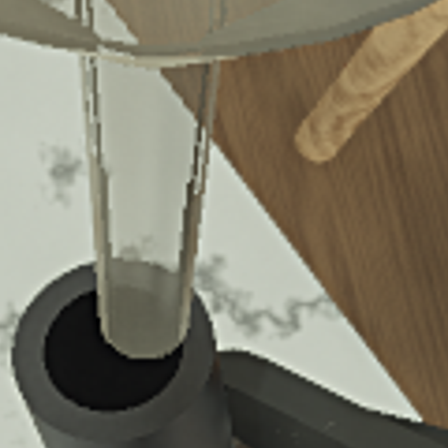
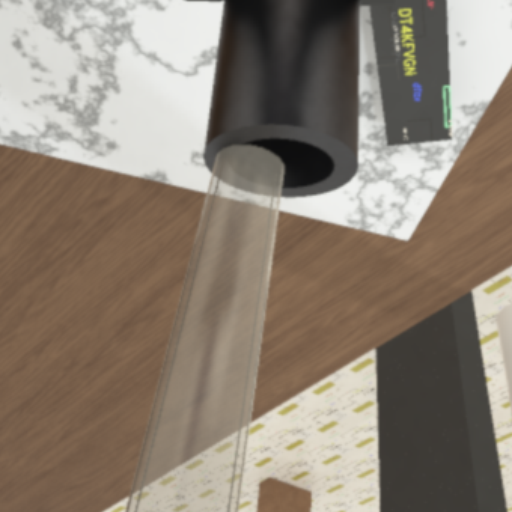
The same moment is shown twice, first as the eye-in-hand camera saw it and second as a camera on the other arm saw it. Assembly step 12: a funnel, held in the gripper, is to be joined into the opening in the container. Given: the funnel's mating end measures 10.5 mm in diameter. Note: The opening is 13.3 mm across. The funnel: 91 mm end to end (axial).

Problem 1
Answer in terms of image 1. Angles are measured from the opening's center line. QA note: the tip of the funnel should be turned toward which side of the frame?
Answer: Right

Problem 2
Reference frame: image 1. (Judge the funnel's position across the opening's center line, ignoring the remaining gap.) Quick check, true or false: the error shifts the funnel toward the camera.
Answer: False

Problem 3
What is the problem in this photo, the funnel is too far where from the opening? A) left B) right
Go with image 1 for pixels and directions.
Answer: B
